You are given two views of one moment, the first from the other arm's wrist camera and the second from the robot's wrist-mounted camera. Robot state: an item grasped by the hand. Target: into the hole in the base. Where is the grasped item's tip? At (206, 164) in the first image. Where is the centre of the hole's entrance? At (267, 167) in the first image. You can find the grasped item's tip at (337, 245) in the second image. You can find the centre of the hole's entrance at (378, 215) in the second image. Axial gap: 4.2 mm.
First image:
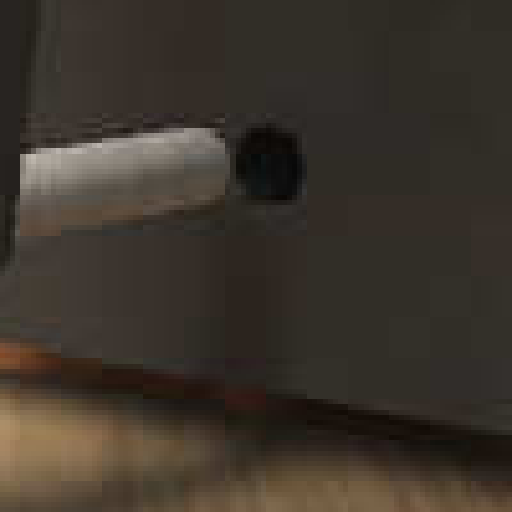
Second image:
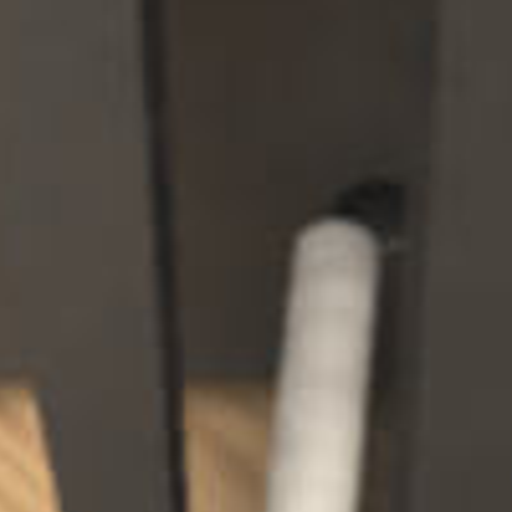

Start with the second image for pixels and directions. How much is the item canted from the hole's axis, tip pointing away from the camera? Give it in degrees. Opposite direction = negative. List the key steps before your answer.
Tip at (337, 245)
20 mm back along its center line: (319, 424)
If it were straight, that would be at (340, 419)
The difference has a component of 5.1 px further from the camera
At about 8.8 px/mm, that's 5.1 / 8.8 = 0.6 mm
Its rear end leans asin(0.6 / 20) = 2° that way, so its tip points nearer to the camera
Final answer: -2

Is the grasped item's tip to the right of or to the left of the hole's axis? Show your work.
Tip at (337, 245), hole at (378, 215)
Gap along the axis ≈ 4.2 mm
Pushed straight in, it lands at (337, 212)
Its miss has a component of 41.3 px to the left
Scale that way ≈ 11.83 px/mm
Offset = 41.3 / 11.83 = 3.5 mm
Final answer: Left
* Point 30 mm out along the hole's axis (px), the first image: (43, 204)
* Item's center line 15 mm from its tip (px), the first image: (86, 185)
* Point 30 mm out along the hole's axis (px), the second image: (388, 479)
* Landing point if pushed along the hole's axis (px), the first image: (235, 159)
